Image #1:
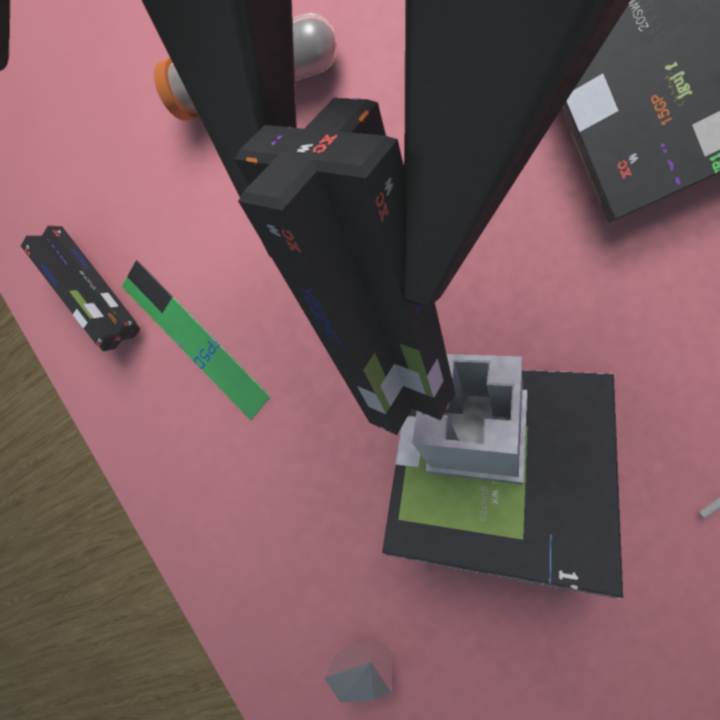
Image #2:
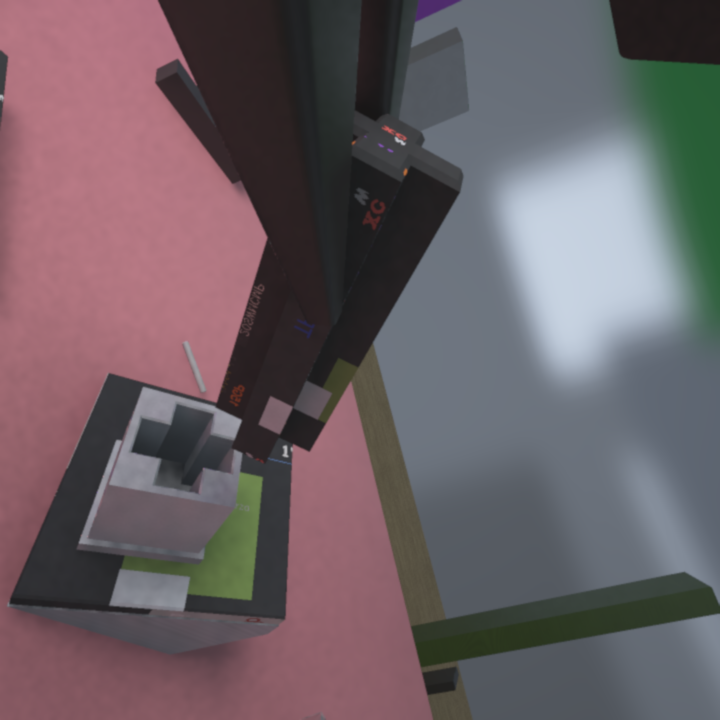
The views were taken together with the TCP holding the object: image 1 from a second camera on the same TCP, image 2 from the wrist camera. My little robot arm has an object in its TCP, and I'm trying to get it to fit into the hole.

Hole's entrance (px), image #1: [467, 399]
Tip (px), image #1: [406, 392]
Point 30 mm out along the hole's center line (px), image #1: [457, 368]
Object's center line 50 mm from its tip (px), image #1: [364, 286]
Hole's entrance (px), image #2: [187, 445]
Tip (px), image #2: [268, 420]
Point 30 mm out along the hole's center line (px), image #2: [214, 396]
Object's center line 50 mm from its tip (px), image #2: [325, 291]
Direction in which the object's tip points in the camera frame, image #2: [-0.40, 0.67, 0.62]
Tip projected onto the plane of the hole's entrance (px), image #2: [221, 486]
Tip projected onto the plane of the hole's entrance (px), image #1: [430, 430]
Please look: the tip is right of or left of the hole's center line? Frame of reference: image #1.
Left
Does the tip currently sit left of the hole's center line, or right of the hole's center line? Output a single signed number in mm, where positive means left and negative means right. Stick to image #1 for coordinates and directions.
18.4
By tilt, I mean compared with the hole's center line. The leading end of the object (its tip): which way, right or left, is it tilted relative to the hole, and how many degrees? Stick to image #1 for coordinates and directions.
Left, 4°
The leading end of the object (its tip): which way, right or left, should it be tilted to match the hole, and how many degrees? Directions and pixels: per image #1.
Right, 4°
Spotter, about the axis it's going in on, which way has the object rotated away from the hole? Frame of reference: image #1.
Clockwise
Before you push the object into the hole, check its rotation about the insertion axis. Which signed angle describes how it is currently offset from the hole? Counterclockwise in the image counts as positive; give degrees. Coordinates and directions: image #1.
-19°
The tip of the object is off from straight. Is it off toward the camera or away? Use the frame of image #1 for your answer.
toward
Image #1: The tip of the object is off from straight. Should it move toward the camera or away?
away
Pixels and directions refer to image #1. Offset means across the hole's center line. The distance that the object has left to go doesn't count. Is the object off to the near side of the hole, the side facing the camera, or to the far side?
near
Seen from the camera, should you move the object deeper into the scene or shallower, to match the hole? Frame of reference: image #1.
Deeper
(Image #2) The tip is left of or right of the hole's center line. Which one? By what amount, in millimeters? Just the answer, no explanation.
Right, 17.6 mm
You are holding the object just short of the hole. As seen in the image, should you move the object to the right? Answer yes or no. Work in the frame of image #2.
No
